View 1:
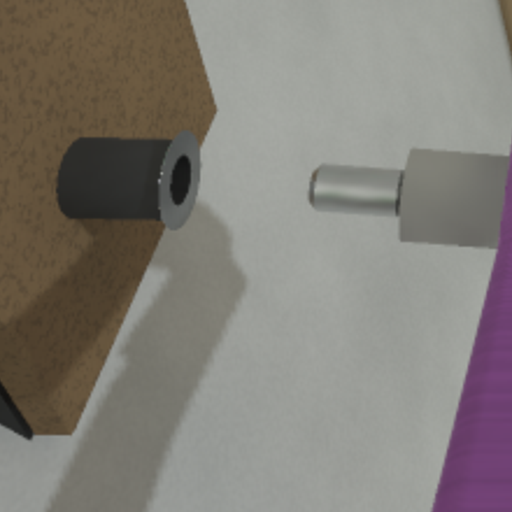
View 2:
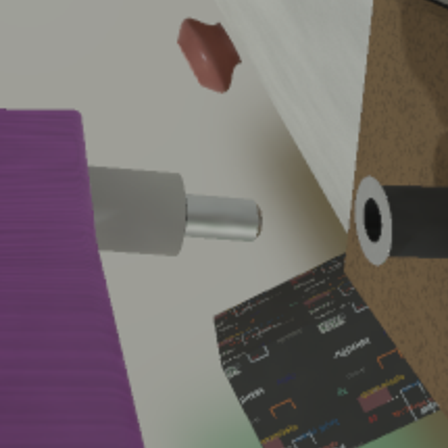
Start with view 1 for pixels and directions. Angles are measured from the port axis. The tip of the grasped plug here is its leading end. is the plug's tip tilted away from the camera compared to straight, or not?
no

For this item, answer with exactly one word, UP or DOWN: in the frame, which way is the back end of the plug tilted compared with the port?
DOWN

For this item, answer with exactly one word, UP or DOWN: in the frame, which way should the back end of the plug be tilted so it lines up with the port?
UP
